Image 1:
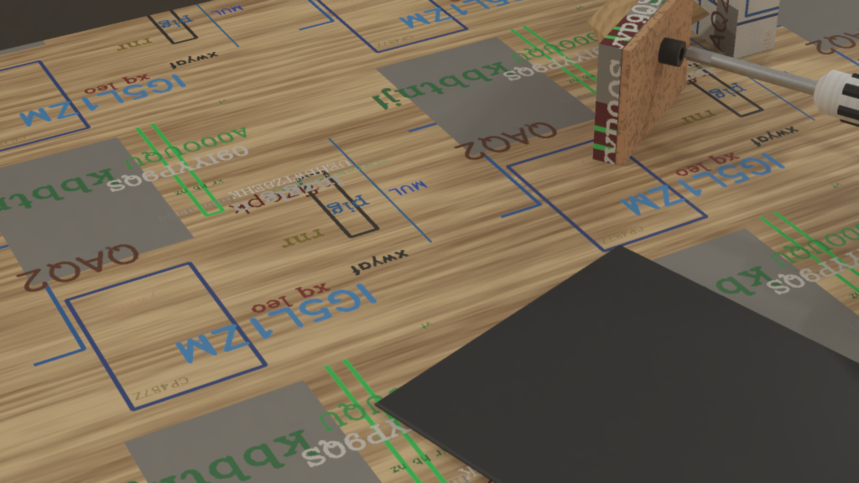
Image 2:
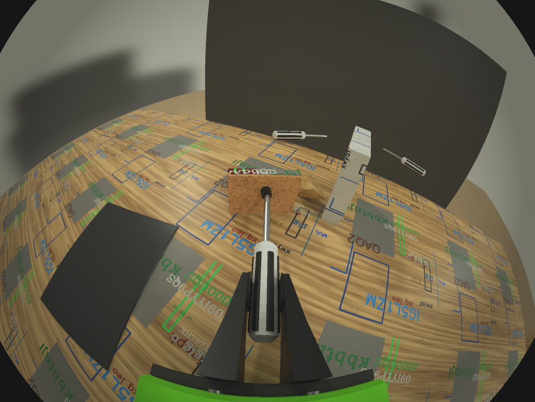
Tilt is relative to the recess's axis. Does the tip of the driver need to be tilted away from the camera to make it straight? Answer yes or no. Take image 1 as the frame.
no
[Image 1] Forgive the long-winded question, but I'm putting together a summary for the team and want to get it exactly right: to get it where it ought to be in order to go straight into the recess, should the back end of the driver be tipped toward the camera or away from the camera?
Away
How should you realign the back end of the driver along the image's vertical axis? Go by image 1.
Tilt it up
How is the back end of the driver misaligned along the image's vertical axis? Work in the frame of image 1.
Tilted down
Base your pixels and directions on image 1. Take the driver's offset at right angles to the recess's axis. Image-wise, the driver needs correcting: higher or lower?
Lower
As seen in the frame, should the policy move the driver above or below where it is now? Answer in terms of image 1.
Below
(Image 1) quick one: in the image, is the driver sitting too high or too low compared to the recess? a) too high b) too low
a
